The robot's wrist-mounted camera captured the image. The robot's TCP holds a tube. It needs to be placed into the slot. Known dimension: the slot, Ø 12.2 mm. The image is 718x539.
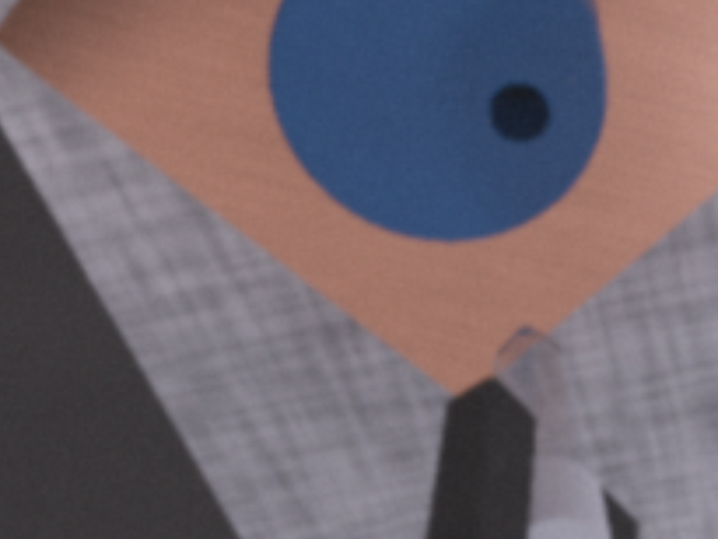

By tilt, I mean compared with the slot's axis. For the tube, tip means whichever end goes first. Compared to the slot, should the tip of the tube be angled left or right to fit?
Right.
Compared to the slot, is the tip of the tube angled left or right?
Left.
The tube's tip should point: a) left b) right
b
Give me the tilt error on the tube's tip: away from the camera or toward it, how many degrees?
Away from the camera, 3.2°
